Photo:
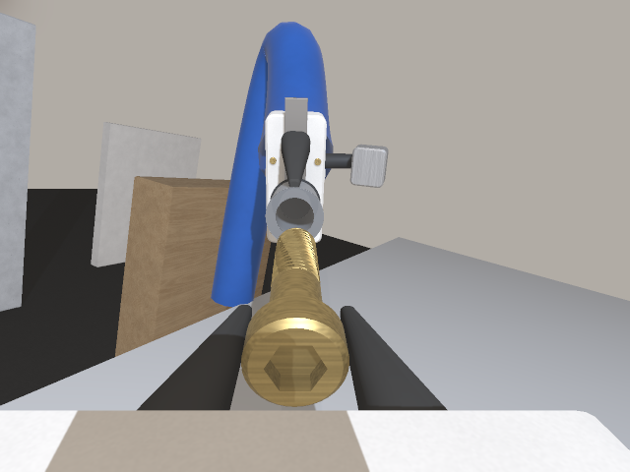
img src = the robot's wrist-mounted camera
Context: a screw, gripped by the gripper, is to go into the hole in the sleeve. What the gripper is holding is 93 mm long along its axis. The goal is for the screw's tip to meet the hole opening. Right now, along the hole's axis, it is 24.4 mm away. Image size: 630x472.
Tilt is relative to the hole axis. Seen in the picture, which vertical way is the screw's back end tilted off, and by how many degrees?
Down, 9°
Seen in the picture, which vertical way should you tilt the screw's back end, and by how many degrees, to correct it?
Up, 9°
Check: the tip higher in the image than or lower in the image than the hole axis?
Lower
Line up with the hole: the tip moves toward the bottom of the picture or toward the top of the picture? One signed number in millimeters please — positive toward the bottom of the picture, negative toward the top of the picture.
-10.6
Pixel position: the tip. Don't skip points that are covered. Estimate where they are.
(296, 245)
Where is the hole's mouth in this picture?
(294, 216)
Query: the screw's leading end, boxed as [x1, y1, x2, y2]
[278, 228, 314, 261]
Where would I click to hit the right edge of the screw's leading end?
(314, 245)
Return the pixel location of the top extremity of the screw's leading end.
(295, 228)
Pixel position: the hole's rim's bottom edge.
(294, 235)
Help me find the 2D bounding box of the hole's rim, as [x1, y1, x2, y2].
[275, 197, 313, 235]
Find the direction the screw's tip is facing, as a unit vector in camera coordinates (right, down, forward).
[-0.04, -0.35, 0.94]
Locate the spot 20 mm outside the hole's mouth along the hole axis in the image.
(294, 223)
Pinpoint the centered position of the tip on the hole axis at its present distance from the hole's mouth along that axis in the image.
(294, 224)
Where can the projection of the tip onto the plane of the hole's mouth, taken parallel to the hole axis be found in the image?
(296, 235)
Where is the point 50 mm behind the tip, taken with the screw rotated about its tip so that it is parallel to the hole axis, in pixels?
(295, 275)
